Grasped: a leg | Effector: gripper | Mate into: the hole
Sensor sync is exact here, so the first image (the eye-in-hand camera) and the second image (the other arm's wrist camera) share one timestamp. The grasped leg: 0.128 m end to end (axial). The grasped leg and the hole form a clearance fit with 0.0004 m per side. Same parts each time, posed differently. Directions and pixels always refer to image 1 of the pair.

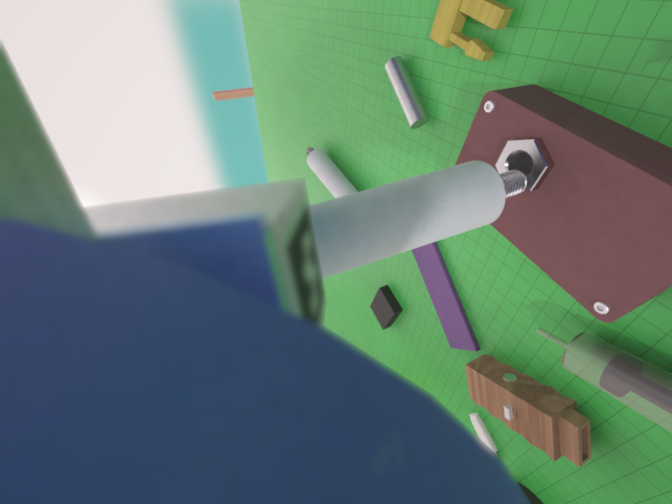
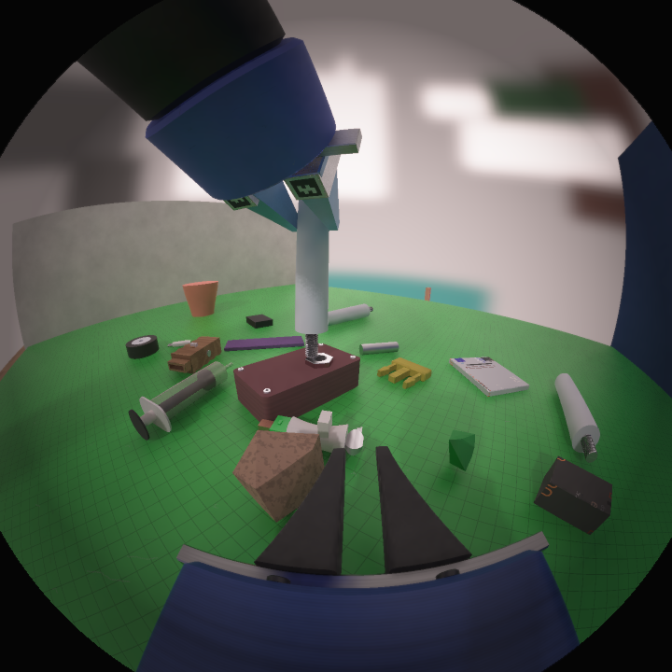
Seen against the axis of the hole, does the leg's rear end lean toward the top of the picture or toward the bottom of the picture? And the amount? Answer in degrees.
0.0°
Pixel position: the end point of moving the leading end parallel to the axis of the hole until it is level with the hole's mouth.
(517,181)

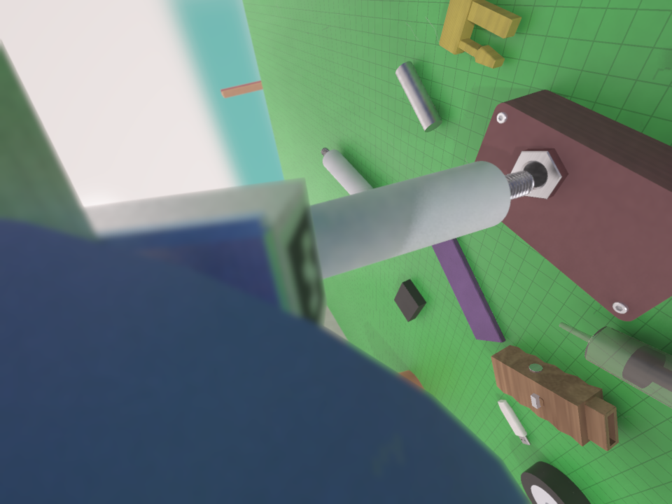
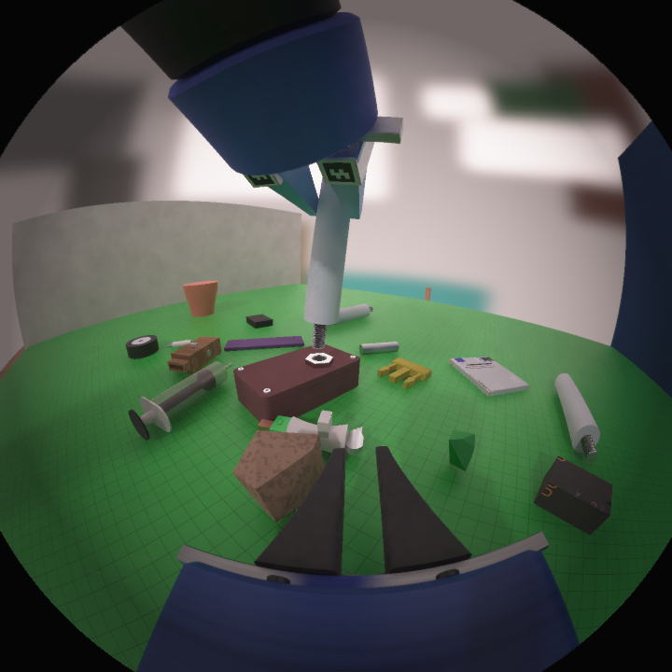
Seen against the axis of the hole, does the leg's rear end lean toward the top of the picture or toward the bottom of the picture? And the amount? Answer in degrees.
Up, 4.9°
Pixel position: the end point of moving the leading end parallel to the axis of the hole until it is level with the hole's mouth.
(542,175)

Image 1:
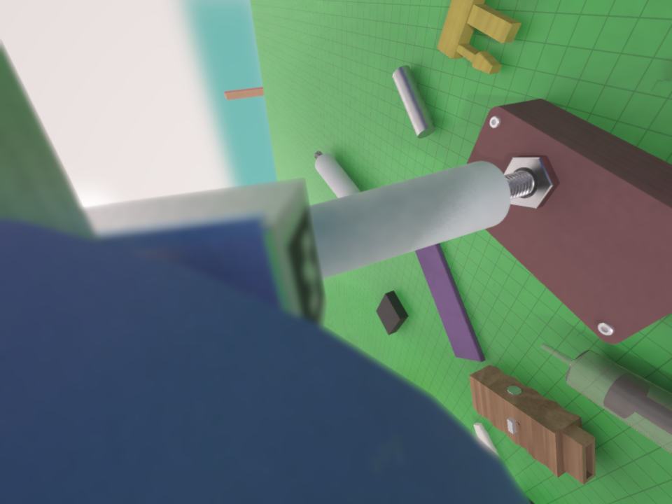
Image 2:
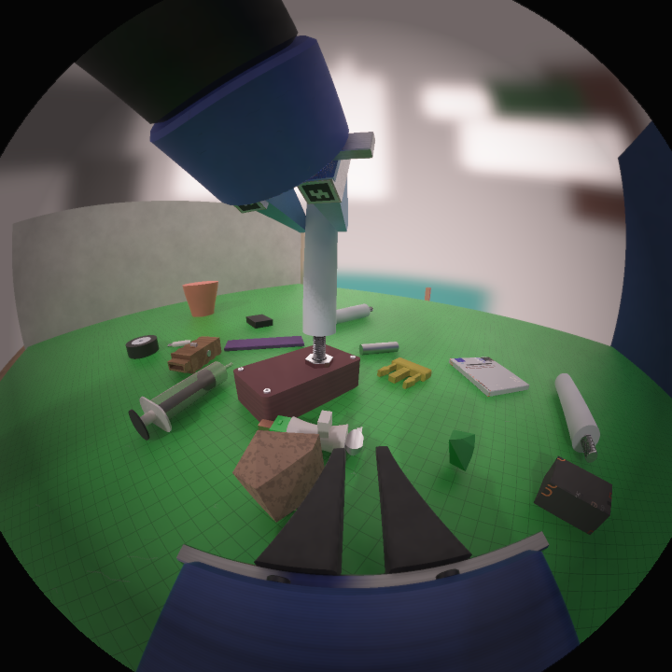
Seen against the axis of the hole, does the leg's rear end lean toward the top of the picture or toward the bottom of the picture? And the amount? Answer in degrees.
0.0°
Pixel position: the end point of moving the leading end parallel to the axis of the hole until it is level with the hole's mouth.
(523,182)

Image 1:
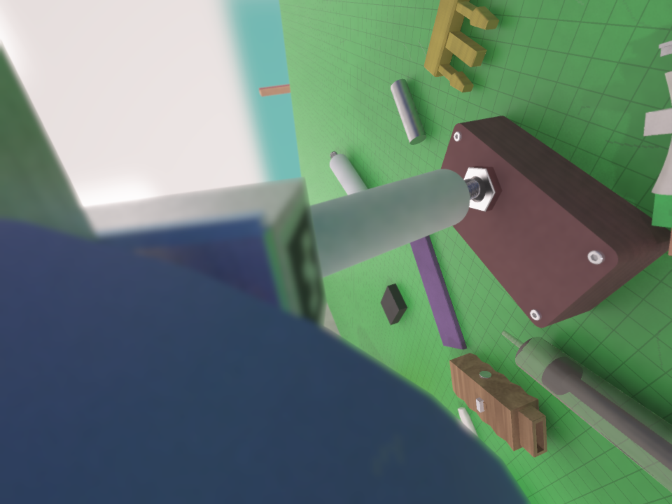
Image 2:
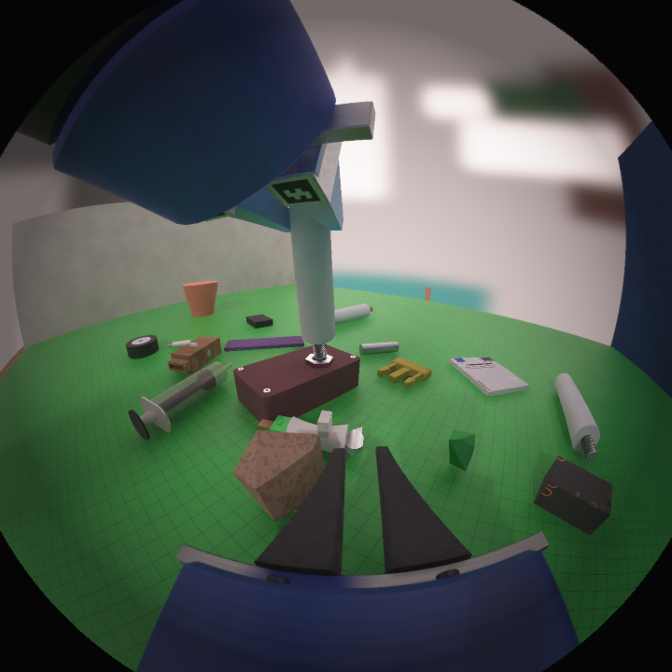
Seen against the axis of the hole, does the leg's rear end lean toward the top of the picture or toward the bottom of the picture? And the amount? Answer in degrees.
Down, 3.5°
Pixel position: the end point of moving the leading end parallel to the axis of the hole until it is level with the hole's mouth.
(473,188)
